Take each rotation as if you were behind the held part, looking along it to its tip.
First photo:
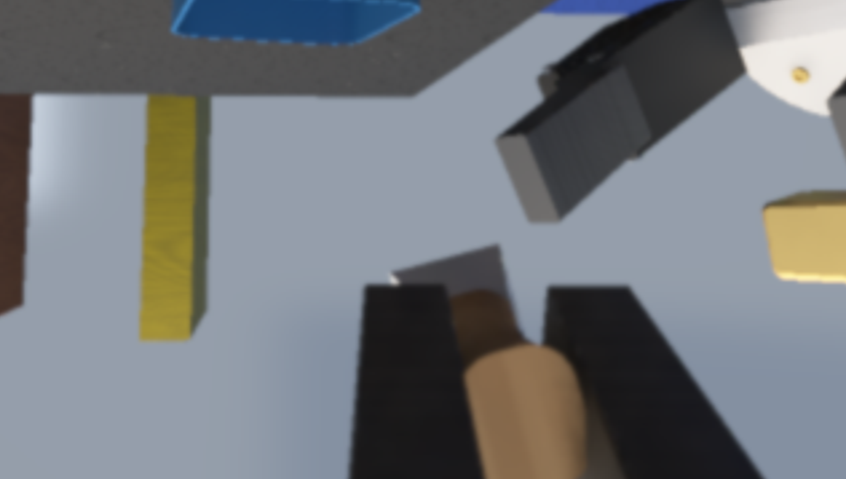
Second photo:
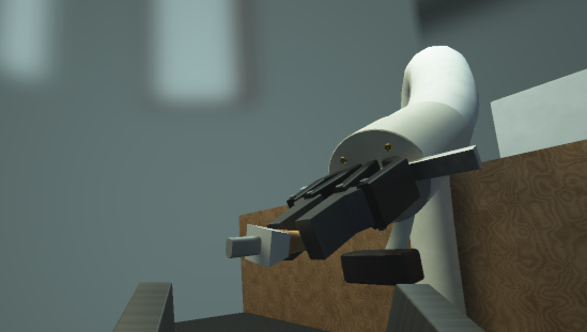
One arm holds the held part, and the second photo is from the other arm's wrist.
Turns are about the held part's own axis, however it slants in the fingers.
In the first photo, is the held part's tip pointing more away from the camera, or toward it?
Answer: Away
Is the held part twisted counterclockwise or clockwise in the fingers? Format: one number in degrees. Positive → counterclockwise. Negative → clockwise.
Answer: 15
